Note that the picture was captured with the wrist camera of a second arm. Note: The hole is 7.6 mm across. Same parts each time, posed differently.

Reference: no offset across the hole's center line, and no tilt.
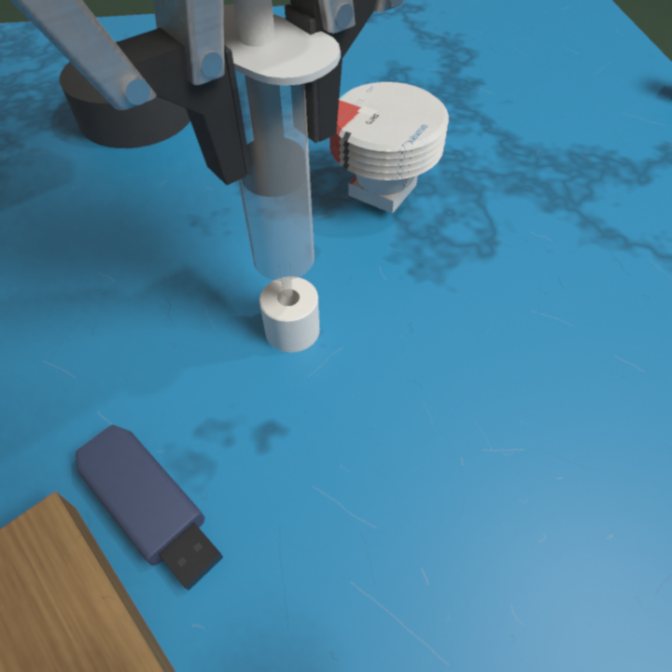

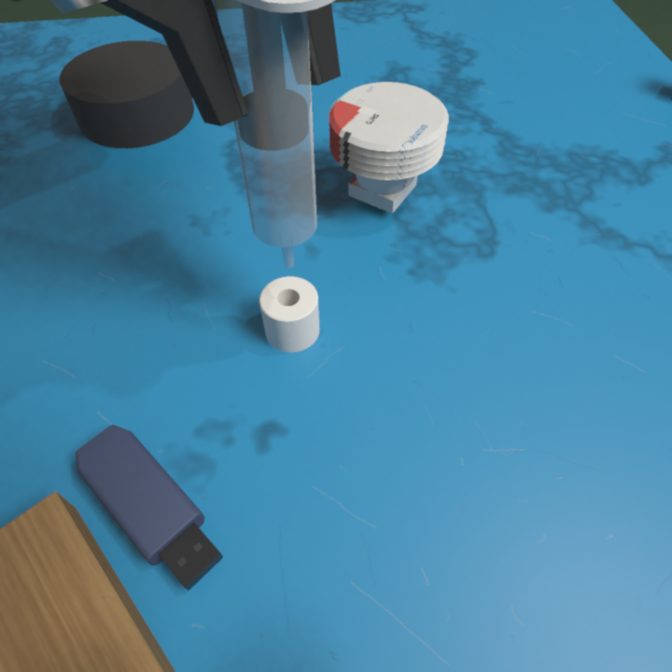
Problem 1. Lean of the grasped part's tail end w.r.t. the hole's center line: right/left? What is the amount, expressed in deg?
0 degrees

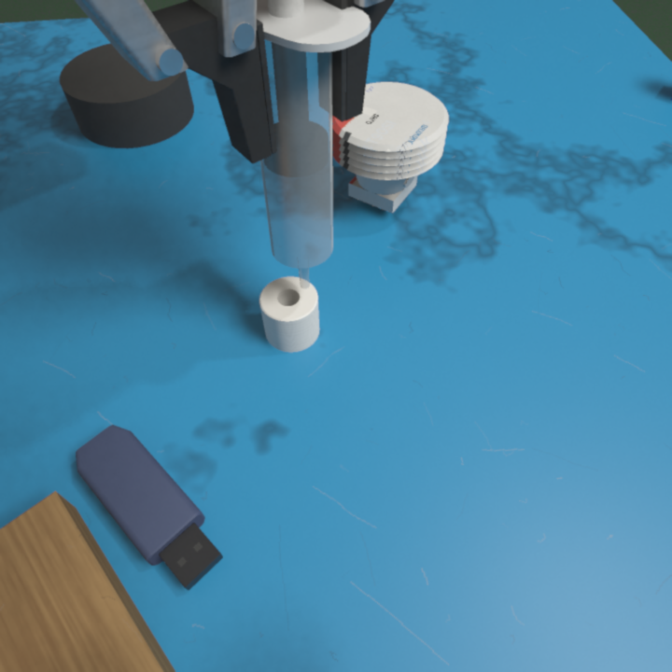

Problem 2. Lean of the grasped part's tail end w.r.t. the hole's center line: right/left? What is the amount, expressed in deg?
1 degree right

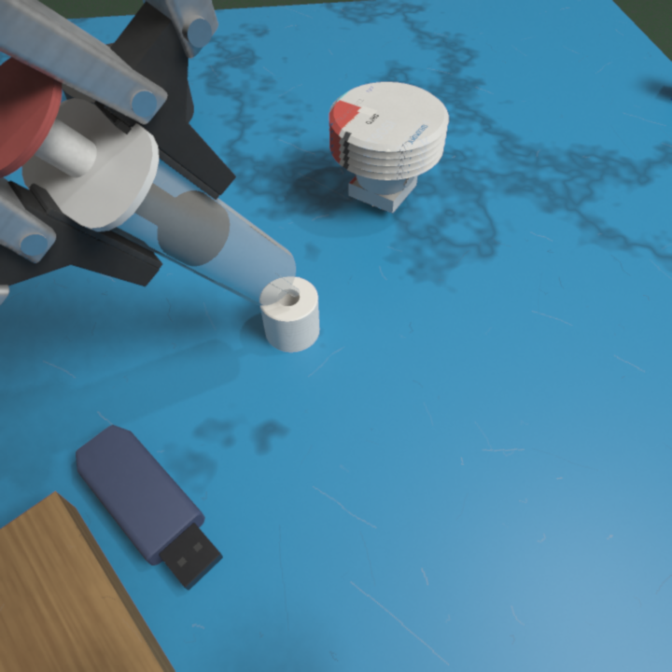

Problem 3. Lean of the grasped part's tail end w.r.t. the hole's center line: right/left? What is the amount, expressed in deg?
27 degrees left
